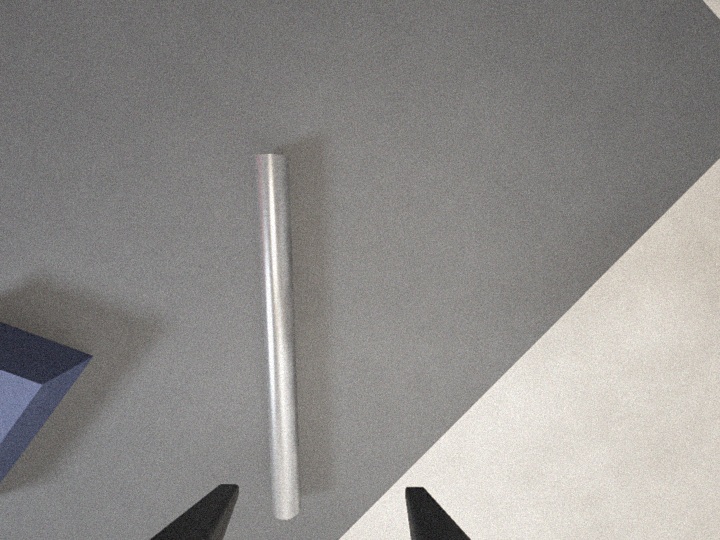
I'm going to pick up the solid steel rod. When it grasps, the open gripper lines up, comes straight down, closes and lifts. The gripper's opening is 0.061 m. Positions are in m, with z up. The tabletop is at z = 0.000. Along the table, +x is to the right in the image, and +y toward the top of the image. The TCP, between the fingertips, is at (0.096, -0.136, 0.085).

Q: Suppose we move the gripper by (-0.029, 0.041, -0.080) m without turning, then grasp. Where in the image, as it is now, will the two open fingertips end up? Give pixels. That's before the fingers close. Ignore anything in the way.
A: (229, 317) and (337, 318)

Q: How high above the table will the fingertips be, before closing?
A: 0.005 m

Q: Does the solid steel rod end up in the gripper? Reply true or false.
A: true
